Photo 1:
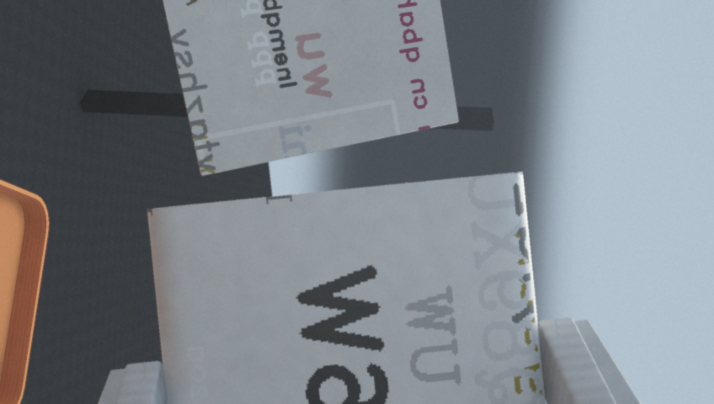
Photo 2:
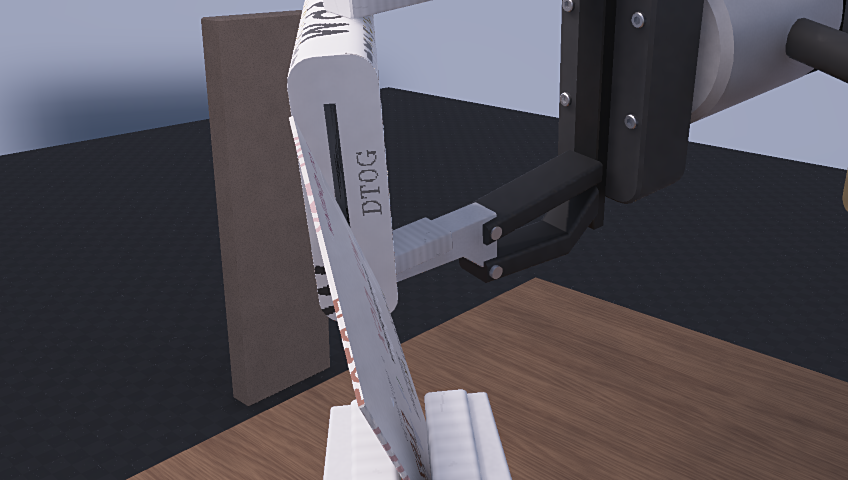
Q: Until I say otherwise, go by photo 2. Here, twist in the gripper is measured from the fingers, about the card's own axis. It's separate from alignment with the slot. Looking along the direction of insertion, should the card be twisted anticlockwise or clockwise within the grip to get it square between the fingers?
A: clockwise

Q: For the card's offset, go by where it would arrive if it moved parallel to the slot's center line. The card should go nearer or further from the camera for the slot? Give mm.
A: Further, 4.4 mm.

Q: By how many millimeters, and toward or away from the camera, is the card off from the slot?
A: 4.4 mm toward the camera.

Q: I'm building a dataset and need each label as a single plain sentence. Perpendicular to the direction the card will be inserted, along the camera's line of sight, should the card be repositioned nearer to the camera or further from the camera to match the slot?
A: It should be repositioned further from the camera.

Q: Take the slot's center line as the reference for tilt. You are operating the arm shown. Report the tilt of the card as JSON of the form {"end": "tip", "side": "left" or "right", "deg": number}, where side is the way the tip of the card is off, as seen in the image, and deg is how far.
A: {"end": "tip", "side": "left", "deg": 10}

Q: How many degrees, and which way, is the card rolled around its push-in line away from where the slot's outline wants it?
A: 17° counterclockwise.

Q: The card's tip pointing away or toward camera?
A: toward

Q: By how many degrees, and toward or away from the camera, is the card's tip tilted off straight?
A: 4 degrees, toward the camera.
